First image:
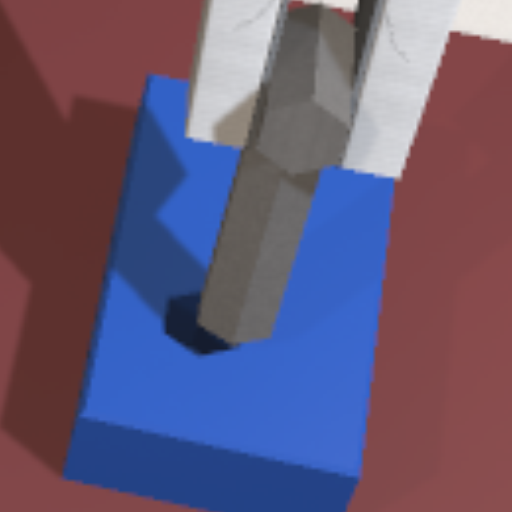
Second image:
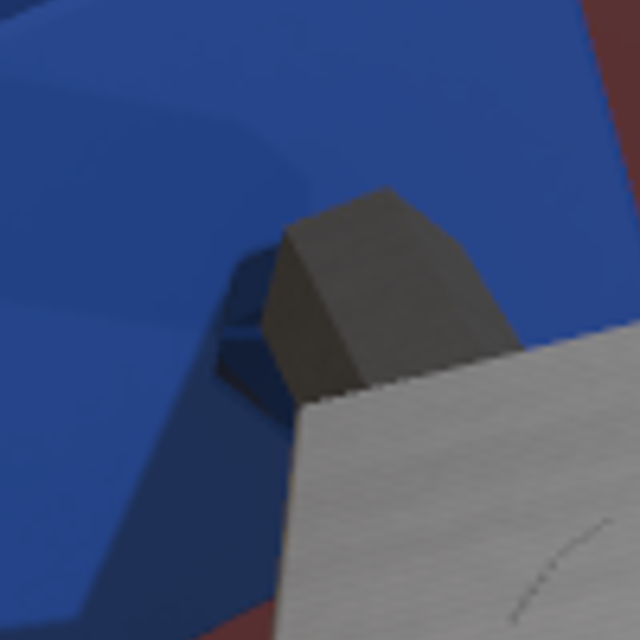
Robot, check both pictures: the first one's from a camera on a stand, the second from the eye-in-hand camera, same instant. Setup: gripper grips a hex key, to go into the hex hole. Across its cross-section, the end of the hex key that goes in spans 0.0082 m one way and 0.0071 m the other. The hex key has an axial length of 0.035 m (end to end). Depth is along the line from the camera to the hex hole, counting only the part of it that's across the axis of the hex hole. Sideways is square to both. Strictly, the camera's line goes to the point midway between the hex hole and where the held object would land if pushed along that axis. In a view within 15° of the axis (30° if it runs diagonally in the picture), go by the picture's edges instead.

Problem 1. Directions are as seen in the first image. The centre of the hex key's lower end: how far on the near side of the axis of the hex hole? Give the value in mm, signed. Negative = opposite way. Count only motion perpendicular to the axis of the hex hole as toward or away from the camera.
1.1
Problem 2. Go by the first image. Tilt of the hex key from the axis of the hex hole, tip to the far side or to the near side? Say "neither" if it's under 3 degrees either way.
near side
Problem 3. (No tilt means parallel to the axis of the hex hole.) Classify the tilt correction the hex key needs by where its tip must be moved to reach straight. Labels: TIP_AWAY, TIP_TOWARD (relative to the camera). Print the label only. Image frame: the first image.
TIP_AWAY
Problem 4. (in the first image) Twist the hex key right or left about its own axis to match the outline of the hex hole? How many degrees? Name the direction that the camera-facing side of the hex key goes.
left, 1 degree
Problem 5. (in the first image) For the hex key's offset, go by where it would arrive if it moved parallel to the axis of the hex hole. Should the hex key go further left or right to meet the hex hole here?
left
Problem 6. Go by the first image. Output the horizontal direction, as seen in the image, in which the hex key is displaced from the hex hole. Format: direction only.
right
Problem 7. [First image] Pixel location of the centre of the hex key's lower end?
[234, 320]
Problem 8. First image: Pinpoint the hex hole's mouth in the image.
[203, 321]
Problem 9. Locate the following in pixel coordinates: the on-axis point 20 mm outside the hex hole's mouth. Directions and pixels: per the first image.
[244, 189]
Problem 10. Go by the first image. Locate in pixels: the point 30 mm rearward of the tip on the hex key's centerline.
[306, 73]
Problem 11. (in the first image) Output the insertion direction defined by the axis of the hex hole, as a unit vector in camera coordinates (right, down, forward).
[-0.03, 0.59, 0.81]
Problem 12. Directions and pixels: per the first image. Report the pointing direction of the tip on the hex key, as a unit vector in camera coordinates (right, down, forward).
[-0.07, 0.72, 0.69]
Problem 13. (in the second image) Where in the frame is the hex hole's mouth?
[316, 328]
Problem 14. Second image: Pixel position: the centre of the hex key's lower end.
[358, 280]
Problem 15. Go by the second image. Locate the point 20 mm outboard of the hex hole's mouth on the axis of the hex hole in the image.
[546, 553]
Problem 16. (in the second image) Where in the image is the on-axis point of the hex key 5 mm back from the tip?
[390, 341]
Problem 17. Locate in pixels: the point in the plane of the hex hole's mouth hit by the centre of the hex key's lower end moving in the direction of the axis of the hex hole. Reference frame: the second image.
[329, 254]
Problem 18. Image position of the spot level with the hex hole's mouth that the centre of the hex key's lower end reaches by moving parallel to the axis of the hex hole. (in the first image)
[228, 337]
